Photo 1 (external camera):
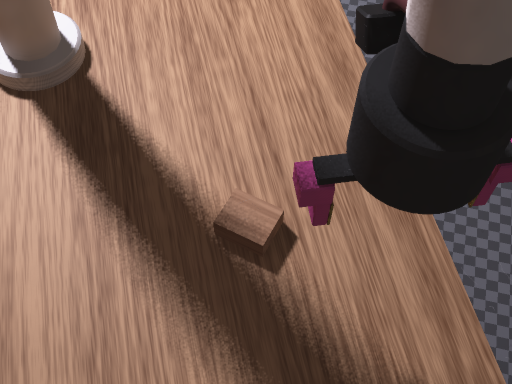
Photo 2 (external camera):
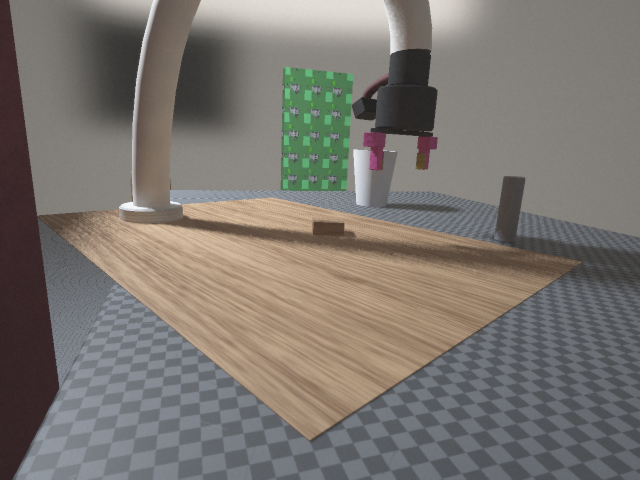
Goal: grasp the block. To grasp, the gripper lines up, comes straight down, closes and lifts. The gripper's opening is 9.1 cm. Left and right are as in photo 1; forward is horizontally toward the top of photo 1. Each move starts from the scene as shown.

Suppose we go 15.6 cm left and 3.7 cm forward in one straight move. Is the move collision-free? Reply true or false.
true

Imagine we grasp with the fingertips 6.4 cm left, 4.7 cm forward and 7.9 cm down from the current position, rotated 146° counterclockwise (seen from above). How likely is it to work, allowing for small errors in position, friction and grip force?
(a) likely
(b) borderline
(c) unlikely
c

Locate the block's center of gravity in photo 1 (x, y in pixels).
(249, 222)

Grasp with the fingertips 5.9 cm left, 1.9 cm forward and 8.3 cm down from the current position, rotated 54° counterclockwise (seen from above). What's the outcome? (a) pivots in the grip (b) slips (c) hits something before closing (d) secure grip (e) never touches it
e

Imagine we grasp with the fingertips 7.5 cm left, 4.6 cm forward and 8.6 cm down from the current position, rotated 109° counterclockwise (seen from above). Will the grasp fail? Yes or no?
Yes

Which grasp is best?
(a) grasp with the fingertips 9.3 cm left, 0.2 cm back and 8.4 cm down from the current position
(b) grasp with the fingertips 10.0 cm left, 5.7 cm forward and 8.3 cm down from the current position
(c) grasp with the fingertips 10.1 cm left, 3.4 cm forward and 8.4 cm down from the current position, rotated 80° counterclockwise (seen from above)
(c)

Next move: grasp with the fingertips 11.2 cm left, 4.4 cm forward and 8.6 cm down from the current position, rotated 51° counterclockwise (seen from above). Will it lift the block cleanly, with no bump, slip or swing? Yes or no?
Yes

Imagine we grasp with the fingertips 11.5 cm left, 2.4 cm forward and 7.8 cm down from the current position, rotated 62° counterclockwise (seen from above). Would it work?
Yes.

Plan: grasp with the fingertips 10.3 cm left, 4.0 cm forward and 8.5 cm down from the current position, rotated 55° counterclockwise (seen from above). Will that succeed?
Yes.

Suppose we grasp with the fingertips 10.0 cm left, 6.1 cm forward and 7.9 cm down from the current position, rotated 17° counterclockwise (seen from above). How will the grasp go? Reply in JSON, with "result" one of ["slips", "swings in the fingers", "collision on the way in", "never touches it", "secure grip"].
{"result": "slips"}

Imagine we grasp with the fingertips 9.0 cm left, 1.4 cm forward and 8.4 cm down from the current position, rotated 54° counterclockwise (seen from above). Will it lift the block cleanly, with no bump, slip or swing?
Yes

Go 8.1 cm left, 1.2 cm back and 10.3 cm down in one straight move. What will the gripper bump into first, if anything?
The table

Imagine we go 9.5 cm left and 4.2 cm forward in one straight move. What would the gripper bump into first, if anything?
Nothing

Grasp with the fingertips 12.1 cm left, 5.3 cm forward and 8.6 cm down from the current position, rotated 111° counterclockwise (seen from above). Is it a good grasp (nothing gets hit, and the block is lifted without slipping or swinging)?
No.

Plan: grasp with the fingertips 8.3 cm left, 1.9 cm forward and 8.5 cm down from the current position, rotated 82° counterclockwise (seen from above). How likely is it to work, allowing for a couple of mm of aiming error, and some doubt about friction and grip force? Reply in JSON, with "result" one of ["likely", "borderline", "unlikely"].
{"result": "borderline"}
